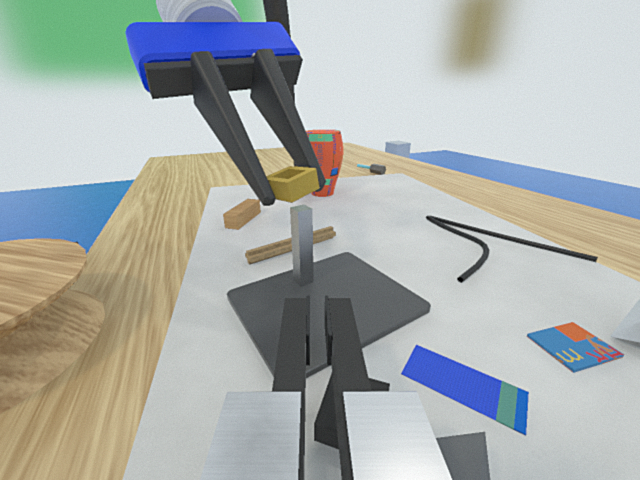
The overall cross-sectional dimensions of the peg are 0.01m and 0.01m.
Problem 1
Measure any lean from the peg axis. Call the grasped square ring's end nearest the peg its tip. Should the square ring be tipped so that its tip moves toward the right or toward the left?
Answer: Its tip should move toward the left.

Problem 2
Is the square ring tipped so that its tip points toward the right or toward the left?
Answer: Its tip points toward the right.

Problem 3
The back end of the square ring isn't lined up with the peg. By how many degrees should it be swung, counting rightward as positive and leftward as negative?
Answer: +9°

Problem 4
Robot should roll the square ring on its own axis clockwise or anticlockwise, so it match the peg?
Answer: clockwise

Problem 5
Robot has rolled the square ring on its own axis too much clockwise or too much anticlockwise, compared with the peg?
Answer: anticlockwise

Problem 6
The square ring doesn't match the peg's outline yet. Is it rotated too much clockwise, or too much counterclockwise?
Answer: It's rotated too much counterclockwise.

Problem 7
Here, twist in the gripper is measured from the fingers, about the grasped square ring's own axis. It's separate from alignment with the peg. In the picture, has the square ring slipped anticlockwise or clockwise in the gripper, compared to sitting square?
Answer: anticlockwise

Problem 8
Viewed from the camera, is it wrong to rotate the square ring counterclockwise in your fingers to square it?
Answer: Yes

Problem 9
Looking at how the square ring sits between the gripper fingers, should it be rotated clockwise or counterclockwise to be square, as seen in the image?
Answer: Clockwise

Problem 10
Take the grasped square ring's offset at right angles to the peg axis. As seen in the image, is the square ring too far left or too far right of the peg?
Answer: Too far left

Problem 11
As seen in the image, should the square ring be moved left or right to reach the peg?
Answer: Right

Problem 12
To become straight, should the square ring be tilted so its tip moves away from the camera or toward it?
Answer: It should be tilted so its tip moves toward the camera.

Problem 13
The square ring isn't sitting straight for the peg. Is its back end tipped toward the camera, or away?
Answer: Toward
